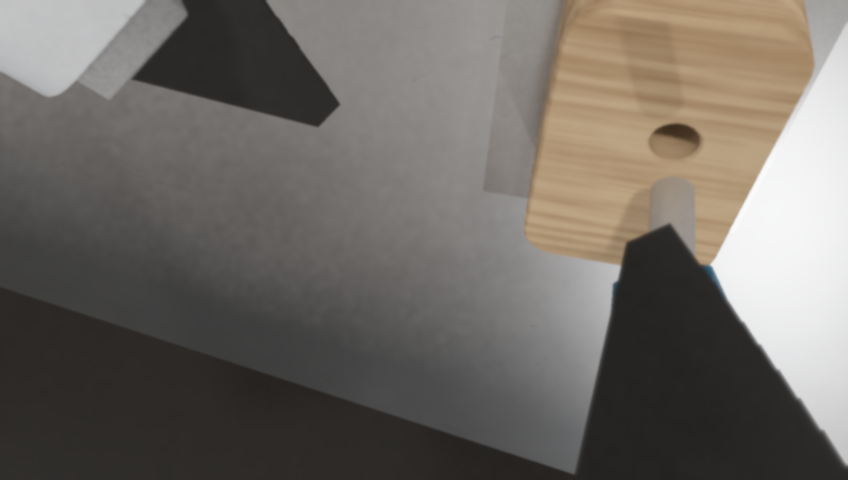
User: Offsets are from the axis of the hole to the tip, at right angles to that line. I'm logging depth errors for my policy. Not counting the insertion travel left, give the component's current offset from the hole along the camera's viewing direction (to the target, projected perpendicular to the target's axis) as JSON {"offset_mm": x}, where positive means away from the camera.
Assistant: {"offset_mm": 3}

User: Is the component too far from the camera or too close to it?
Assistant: Too far from the camera, by 3 mm.

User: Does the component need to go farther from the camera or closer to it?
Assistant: Closer to the camera, by 3 mm.
